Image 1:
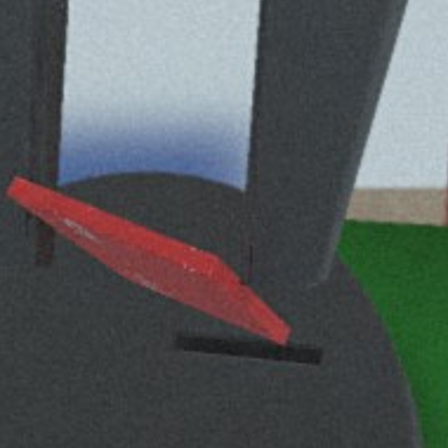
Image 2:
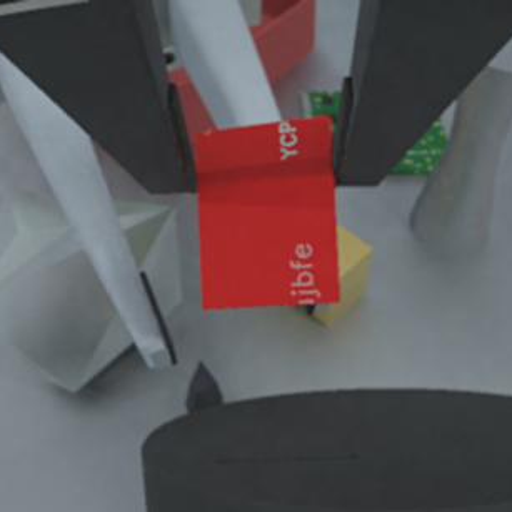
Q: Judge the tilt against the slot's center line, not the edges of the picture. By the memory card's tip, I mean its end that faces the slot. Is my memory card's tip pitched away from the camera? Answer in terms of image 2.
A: No.
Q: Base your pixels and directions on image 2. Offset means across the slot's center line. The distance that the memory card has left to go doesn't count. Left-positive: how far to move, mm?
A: -1.9 mm
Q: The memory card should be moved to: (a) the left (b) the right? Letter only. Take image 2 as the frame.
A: b
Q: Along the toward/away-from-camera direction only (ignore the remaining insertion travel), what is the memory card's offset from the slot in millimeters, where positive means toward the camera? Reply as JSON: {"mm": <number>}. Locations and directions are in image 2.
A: {"mm": -1.0}
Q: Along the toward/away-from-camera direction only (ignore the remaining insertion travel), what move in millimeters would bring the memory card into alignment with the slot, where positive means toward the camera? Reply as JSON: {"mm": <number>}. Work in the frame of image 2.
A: {"mm": 1.0}
